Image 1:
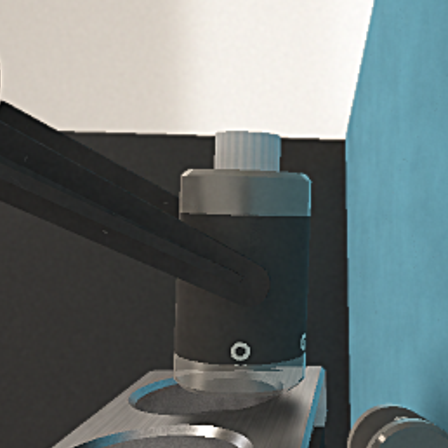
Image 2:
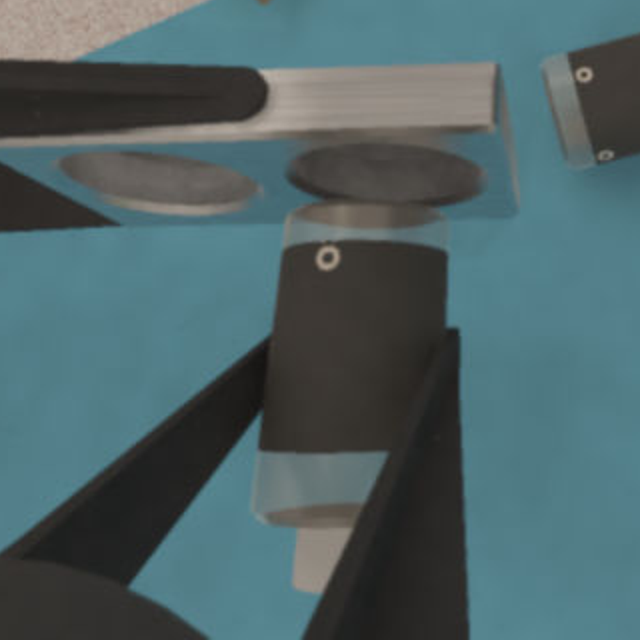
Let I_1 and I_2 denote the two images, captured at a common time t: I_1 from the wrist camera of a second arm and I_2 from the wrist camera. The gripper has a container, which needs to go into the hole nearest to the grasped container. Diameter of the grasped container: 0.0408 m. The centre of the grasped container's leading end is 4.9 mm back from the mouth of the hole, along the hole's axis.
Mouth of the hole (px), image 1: [207, 390]
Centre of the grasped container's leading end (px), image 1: [239, 380]
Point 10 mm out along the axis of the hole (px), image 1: [206, 359]
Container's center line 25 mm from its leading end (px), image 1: [242, 300]
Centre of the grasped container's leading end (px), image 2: [369, 215]
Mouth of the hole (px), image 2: [389, 180]
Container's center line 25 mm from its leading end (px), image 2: [361, 319]
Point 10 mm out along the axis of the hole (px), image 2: [385, 221]
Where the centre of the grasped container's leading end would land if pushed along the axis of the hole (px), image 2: [371, 196]
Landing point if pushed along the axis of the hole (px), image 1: [240, 396]
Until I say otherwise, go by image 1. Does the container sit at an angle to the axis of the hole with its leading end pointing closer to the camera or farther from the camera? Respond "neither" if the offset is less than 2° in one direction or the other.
neither
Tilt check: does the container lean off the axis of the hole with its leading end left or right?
Left
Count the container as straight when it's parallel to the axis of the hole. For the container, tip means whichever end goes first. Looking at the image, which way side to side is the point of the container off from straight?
Left
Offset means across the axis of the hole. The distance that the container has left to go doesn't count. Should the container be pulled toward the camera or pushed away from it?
pushed
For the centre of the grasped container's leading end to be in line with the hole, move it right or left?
Left
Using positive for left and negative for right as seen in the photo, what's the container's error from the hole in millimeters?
-10.2 mm
